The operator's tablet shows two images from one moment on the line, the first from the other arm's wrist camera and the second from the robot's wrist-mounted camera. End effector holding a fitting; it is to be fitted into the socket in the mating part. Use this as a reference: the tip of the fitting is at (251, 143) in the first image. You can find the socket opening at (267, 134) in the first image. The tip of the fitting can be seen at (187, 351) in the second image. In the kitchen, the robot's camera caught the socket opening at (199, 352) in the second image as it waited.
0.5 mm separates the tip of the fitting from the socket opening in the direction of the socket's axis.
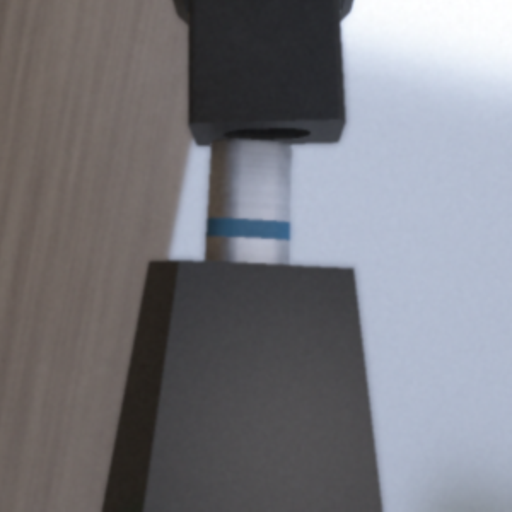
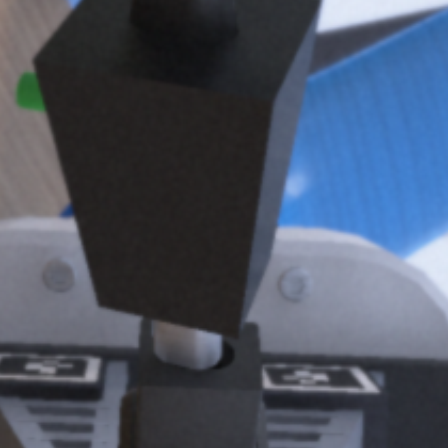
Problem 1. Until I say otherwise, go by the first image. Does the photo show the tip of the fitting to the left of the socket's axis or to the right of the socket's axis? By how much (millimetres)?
left, 1.1 mm

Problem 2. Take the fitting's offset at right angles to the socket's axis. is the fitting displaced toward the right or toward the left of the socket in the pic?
toward the left

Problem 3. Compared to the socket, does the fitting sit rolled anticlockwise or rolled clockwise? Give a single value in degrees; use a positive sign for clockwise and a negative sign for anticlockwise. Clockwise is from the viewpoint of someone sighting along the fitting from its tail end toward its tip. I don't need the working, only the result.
18

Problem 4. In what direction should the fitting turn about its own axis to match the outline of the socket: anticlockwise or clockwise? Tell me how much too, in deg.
anticlockwise, 18°

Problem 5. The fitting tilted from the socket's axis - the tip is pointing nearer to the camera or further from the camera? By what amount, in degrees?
nearer, 3°

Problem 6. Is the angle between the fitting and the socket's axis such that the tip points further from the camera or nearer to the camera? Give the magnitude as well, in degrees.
nearer, 3°

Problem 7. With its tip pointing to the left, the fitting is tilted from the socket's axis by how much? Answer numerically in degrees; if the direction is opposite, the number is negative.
-4

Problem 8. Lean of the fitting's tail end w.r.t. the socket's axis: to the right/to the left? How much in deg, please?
left, 4°

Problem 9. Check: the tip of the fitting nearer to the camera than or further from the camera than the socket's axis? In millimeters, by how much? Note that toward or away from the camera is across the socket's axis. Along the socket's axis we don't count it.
further, 0.5 mm
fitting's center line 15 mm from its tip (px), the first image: (242, 375)
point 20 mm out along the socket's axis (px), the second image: (215, 159)
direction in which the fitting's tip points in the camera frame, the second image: [0.02, 0.81, 0.59]
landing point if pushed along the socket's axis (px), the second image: (187, 356)
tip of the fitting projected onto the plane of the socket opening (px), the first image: (251, 135)

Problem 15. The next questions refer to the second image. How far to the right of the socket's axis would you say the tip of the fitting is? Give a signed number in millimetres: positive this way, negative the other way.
-1.1
